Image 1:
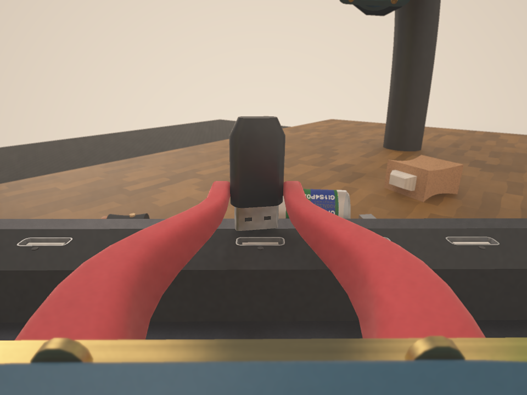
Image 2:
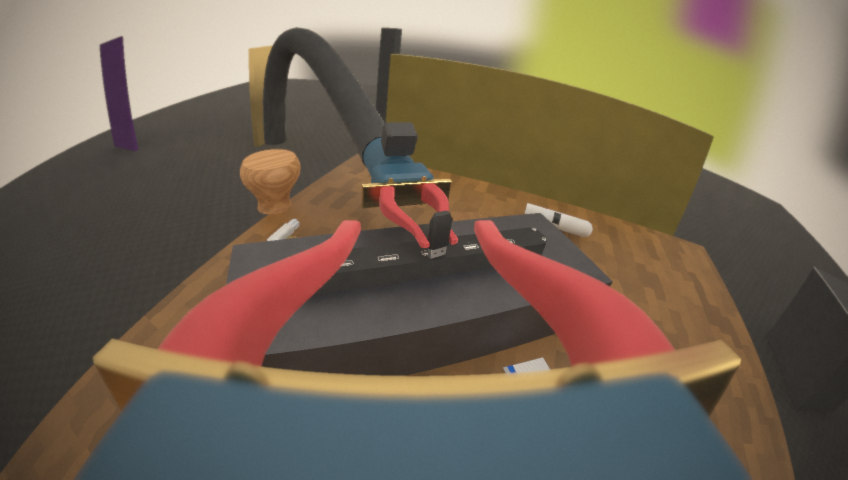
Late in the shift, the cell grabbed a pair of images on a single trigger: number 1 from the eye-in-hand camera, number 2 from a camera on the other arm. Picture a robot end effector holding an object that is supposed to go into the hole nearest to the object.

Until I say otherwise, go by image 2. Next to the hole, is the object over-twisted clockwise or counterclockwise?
counterclockwise
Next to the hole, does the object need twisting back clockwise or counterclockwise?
clockwise
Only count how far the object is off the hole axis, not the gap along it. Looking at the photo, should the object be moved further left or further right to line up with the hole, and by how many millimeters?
Further left, 4.4 mm
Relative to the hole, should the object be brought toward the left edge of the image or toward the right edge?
It should be brought toward the left edge.
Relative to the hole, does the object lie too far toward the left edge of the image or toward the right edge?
It lies too far toward the right edge.
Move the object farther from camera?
Yes
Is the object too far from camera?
No
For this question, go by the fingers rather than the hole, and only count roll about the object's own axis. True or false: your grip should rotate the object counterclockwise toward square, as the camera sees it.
False
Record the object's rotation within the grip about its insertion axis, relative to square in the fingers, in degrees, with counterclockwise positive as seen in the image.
+12°
